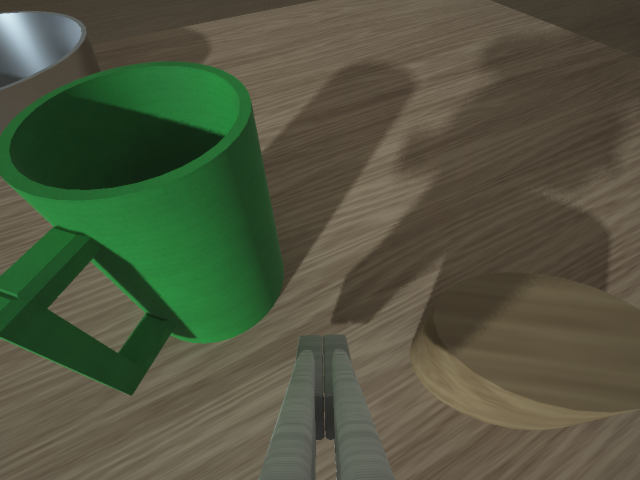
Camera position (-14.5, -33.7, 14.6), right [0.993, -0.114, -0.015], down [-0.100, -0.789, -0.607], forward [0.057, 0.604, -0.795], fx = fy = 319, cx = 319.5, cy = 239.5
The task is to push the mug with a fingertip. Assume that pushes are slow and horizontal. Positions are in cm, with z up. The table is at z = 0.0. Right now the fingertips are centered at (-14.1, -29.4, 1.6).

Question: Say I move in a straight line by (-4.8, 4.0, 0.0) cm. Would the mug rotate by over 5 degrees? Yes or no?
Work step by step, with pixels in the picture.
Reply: The push goes from (322, 350) to (212, 278).
In the picture, it goes mostly left.
The center of mass is at (183, 239). Projected to the push's height, it's at (202, 271).
The push's line passes through the center of mass.
Pushing left, through the center of mass, slides it with almost no turn.
Answer: No

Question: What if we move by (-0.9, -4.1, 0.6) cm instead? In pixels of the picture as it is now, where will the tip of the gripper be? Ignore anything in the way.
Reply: (311, 478)

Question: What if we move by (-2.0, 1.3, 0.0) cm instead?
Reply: (273, 326)

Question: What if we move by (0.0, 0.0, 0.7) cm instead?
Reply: (322, 344)
